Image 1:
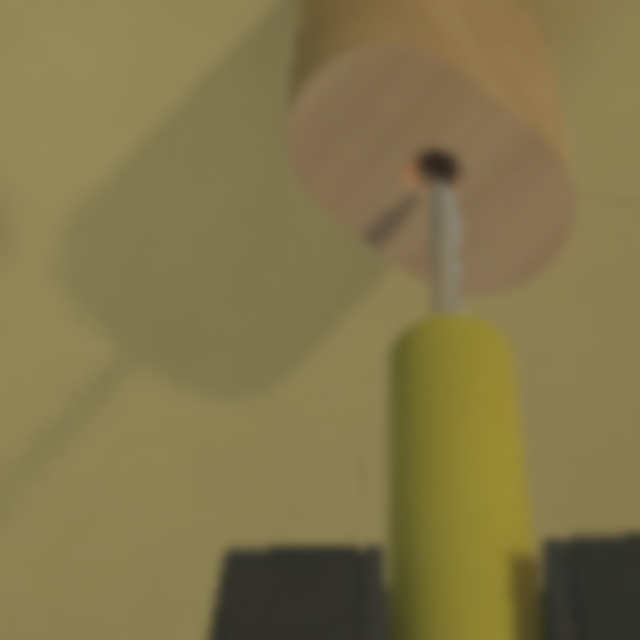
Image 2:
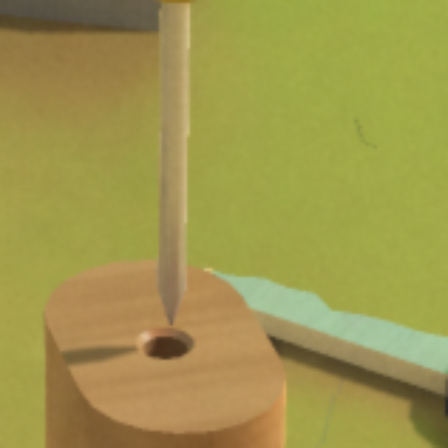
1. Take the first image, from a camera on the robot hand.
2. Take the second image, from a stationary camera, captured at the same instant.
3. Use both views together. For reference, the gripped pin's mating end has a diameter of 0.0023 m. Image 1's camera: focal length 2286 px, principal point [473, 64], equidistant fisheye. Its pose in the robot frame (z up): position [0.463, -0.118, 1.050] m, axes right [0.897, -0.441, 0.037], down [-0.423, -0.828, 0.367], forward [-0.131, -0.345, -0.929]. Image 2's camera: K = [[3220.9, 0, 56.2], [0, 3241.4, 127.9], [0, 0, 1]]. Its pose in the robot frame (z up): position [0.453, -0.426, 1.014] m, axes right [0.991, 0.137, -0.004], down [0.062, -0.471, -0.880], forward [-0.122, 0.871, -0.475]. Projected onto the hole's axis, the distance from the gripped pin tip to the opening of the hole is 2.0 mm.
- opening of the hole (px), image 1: [434, 173]
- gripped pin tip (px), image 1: [440, 181]
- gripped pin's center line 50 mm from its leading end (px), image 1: [457, 488]
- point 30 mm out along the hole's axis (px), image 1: [443, 335]
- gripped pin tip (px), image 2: [171, 324]
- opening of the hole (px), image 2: [165, 343]
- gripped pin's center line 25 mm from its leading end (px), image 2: [174, 61]
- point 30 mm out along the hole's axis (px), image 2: [169, 27]
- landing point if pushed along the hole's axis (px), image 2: [170, 344]
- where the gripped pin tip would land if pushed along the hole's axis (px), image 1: [439, 171]

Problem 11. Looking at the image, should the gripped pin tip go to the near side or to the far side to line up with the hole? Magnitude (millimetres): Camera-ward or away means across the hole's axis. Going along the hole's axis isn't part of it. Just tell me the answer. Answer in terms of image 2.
0 mm
